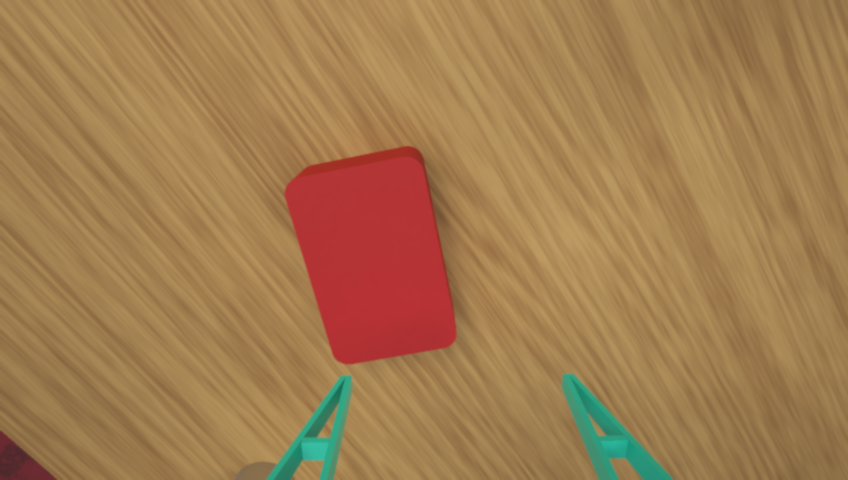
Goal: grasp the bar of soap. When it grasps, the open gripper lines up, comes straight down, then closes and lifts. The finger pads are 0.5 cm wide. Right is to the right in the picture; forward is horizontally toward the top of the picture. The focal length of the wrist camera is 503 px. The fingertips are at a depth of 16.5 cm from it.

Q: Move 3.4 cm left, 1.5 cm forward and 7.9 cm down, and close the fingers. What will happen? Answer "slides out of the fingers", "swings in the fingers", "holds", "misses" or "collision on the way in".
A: holds

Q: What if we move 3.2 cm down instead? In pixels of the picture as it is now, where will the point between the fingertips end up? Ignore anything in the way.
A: (452, 331)

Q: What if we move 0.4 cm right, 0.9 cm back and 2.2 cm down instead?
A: (462, 367)

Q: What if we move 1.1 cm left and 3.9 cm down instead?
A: (422, 323)

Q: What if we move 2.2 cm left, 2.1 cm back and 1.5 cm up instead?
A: (390, 465)
